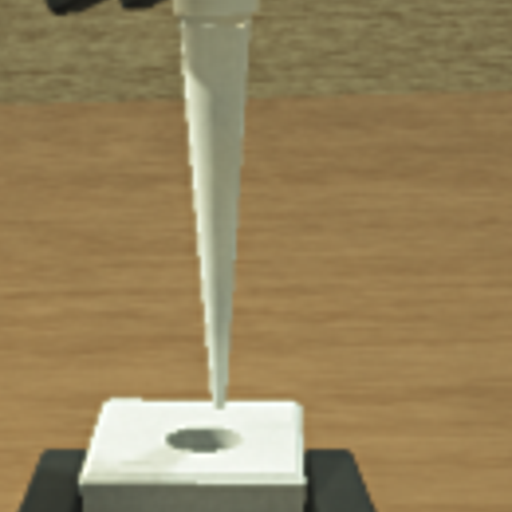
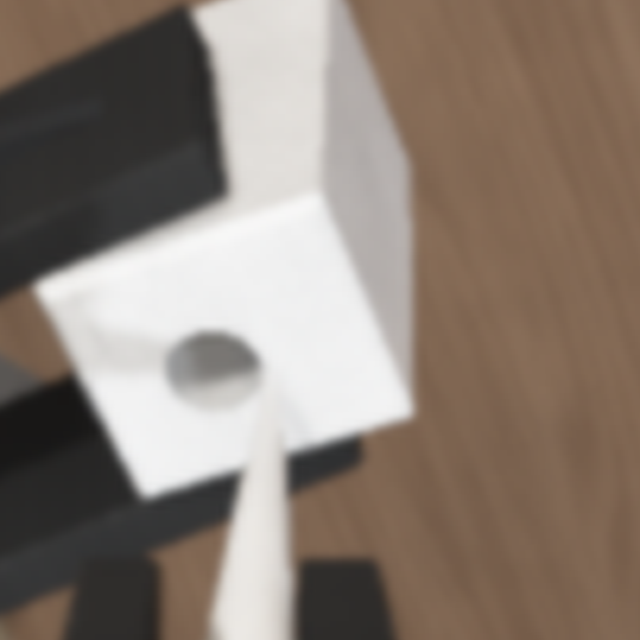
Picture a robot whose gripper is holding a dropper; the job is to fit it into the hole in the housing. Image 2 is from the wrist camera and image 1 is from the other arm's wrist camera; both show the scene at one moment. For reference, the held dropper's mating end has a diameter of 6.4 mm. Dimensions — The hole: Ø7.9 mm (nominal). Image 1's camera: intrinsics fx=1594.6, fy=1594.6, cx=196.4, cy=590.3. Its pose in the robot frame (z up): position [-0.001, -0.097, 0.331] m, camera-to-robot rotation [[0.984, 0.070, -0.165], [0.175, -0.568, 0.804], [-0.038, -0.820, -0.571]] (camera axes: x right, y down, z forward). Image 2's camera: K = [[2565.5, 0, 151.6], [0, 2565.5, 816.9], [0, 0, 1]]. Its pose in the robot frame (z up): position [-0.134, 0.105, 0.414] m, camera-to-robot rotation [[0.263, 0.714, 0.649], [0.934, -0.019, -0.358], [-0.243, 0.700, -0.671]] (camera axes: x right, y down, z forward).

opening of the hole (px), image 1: [204, 439]
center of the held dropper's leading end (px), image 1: [219, 407]
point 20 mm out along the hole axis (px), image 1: [203, 235]
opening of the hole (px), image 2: [213, 371]
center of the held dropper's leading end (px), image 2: [272, 381]
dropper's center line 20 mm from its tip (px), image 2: [259, 535]
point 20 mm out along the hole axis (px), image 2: [199, 525]
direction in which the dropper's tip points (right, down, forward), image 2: [0.08, -0.68, 0.73]
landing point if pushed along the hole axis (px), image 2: [273, 368]
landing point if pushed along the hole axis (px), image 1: [219, 424]
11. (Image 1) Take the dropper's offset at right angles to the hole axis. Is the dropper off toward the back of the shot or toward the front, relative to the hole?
Toward the back
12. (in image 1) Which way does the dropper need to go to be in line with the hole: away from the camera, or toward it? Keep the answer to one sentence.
It needs to go toward the camera.
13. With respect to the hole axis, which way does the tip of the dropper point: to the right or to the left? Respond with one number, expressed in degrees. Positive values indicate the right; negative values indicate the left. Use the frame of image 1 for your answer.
1
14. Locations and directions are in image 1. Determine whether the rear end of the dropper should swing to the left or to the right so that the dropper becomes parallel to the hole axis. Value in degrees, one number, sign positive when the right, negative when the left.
1
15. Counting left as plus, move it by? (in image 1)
1.5 mm
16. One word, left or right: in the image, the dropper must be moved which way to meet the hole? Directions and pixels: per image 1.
left
